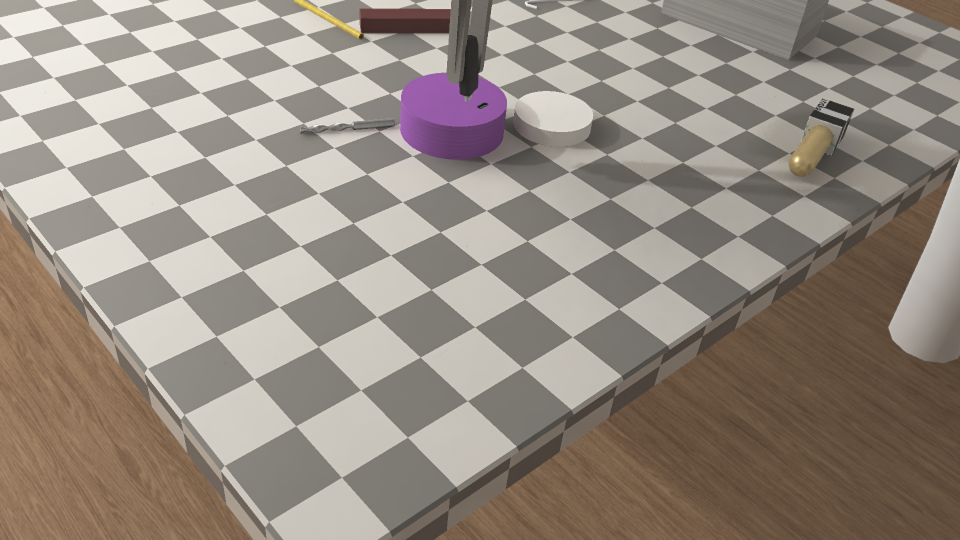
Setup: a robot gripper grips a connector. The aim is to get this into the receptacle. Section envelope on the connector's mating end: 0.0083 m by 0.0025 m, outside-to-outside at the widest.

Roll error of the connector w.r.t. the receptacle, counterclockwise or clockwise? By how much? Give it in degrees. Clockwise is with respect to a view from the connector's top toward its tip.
Can't tell exactly from this view: somewhere between 3° clockwise and 35° counterclockwise. A closer look or another angle would help.
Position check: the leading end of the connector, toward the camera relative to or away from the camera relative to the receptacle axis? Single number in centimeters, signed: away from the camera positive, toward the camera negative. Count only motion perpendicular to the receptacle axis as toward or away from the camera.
-2.46
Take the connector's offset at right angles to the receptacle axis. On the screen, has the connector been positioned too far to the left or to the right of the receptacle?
It has been positioned too far to the left.
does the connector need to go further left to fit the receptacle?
no
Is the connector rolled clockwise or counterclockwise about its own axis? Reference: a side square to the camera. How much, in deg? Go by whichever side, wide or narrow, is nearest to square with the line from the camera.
Unclear from this view: somewhere between 40° clockwise and 2° clockwise. A closer look or another angle would help.
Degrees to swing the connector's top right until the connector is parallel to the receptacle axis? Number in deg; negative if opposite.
+4
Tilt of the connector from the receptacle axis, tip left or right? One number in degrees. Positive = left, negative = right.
-4
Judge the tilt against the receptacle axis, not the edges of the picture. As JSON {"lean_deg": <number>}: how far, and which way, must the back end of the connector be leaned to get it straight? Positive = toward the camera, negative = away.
{"lean_deg": -8}
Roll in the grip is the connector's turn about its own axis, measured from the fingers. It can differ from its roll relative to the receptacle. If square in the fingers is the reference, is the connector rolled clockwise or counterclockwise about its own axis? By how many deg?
Hard to tell from this view: somewhere between 22° clockwise and 16° counterclockwise. I'd look again from closer, or from another side.
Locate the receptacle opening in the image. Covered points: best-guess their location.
[482, 105]
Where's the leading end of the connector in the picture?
[468, 98]
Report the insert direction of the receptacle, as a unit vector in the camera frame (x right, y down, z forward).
[-0.08, 0.76, 0.64]
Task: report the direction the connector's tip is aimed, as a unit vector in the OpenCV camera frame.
[-0.01, 0.67, 0.74]
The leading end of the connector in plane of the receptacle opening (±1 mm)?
no
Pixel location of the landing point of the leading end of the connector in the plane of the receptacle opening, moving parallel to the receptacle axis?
[466, 122]
